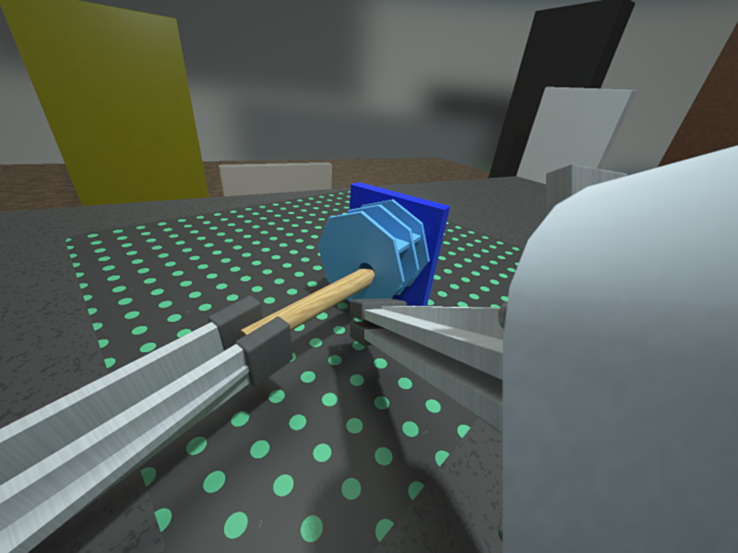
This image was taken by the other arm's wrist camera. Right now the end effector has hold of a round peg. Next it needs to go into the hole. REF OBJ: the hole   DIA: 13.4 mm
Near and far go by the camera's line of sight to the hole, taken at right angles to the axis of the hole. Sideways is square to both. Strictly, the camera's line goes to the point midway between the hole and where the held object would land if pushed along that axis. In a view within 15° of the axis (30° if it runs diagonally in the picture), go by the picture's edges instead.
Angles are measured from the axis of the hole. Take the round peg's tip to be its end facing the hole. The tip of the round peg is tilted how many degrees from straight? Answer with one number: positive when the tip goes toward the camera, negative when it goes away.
+5°
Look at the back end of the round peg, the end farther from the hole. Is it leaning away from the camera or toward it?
Away
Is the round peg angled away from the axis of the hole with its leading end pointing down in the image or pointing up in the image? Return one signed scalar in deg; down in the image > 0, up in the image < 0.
4
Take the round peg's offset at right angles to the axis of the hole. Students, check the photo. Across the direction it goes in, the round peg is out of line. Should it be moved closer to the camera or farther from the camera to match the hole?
Farther
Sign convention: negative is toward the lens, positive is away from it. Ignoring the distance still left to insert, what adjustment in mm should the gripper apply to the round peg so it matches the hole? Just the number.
3
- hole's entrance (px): x=366, y=271
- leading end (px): x=371, y=273
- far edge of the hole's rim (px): x=360, y=275
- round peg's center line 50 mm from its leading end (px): x=312, y=305
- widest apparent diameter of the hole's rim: 20 px
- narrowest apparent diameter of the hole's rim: 15 px
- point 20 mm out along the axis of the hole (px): x=347, y=283
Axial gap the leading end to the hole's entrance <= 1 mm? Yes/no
yes
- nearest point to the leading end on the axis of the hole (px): x=365, y=272
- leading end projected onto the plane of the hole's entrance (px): x=371, y=273
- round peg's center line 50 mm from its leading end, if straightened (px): x=319, y=308
